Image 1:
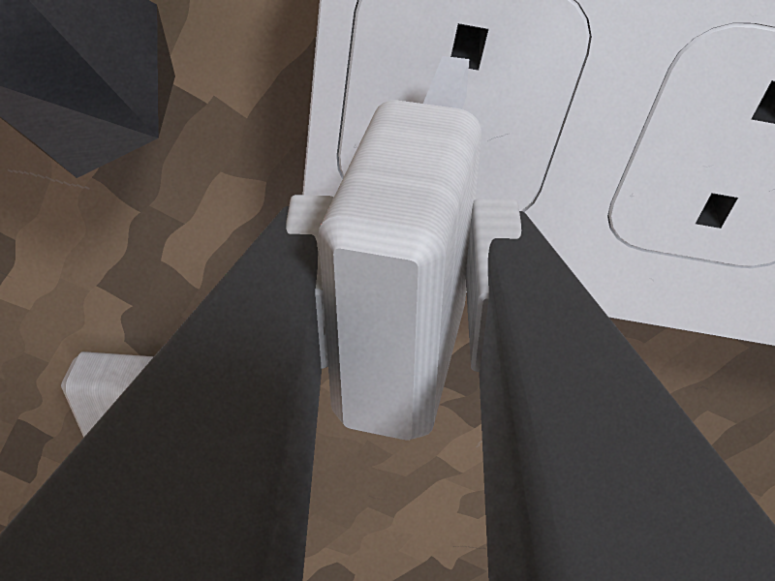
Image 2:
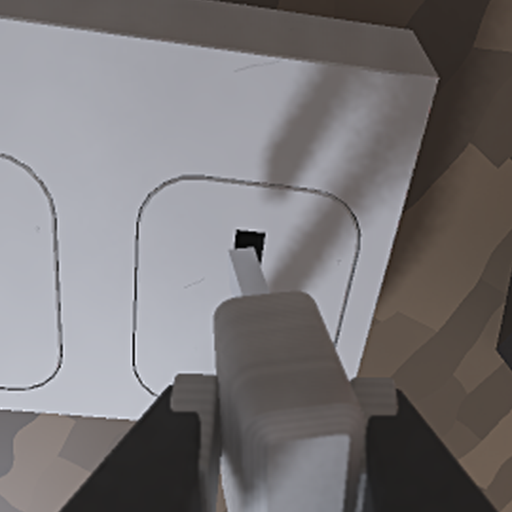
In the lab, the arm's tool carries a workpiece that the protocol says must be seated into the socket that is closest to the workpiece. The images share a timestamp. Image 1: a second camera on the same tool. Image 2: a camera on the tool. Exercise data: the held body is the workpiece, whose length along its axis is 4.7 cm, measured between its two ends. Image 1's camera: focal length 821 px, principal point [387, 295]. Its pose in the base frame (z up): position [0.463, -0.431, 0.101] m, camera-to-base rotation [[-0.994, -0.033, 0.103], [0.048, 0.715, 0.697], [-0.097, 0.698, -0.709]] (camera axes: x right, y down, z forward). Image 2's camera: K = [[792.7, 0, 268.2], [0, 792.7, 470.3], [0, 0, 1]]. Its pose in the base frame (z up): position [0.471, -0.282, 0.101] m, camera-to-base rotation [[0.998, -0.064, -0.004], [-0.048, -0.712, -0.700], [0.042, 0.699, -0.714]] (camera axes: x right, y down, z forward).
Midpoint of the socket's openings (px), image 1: [454, 108]
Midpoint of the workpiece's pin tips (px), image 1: [450, 137]
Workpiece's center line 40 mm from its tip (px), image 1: [390, 312]
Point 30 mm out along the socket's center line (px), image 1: [445, 224]
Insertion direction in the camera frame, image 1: [0.10, -0.70, 0.71]
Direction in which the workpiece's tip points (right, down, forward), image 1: [0.24, -0.68, 0.69]
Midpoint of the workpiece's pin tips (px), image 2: [242, 324]
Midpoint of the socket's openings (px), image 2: [240, 308]
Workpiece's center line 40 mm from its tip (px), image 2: [292, 493]
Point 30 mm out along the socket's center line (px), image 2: [243, 421]
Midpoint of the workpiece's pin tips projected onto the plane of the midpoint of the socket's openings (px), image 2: [241, 302]
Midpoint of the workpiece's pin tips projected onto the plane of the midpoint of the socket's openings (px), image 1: [452, 114]
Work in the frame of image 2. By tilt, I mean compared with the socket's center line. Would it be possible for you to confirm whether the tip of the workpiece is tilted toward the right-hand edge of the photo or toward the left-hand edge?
It is tilted toward the left-hand edge.
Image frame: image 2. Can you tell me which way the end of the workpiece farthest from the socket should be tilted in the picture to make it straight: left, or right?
Left
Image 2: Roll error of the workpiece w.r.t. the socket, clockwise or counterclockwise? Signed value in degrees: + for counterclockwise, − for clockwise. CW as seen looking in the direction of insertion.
8
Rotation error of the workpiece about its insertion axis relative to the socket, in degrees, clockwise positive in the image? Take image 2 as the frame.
-8
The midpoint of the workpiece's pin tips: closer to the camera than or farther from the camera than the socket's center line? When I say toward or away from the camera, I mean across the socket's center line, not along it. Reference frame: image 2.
Closer
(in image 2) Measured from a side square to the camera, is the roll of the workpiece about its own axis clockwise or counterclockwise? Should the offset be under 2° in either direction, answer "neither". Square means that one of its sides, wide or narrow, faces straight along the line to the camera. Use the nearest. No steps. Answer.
Clockwise
